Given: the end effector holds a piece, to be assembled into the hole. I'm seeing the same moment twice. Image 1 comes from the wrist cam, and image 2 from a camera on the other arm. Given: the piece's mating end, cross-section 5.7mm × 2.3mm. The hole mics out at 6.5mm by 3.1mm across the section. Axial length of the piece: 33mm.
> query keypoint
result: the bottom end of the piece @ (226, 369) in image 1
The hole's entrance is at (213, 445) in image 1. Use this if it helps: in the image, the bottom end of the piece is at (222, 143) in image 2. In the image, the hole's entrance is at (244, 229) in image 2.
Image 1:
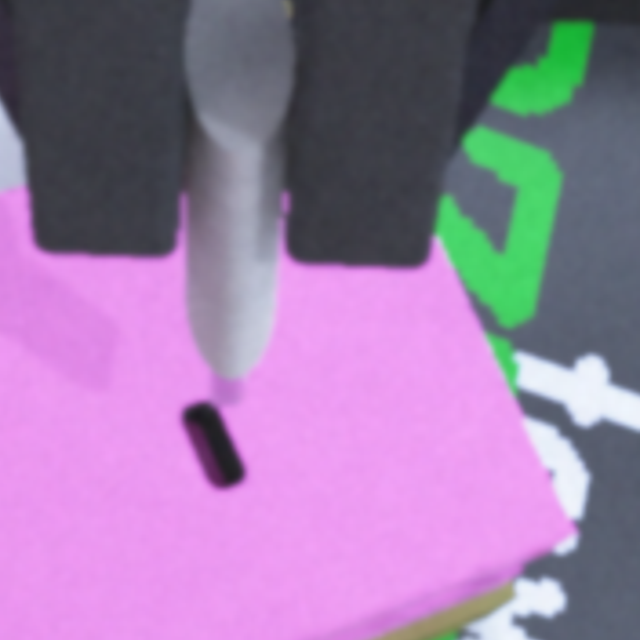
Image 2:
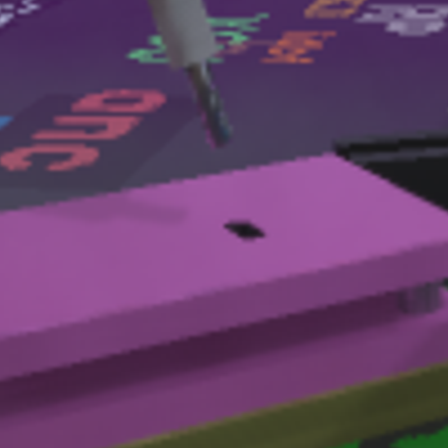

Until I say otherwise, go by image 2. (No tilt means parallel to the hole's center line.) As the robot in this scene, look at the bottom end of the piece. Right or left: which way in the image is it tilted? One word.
right
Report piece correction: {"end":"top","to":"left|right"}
{"end":"top","to":"right"}
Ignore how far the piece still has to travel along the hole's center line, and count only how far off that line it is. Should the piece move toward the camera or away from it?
toward
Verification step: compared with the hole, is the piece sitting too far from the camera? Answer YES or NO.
YES
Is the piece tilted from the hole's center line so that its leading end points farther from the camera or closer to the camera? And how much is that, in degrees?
closer, 8°
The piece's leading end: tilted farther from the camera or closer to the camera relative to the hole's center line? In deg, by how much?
closer, 8°
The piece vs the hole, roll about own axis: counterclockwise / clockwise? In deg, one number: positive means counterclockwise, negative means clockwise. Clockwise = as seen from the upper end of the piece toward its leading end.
-25
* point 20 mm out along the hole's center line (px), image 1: (308, 336)
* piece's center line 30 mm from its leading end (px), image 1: (238, 91)
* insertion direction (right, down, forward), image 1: [-0.30, 0.30, 0.90]
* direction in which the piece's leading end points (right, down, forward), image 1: [-0.03, 0.43, 0.90]
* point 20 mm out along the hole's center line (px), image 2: (235, 54)
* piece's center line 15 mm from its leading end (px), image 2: (179, 13)
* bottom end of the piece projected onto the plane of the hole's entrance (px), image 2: (227, 226)
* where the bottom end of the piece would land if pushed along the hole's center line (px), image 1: (185, 420)
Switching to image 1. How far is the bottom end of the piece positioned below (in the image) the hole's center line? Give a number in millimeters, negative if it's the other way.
-1.6
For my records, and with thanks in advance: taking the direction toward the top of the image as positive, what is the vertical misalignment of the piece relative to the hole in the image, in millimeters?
+1.6 mm
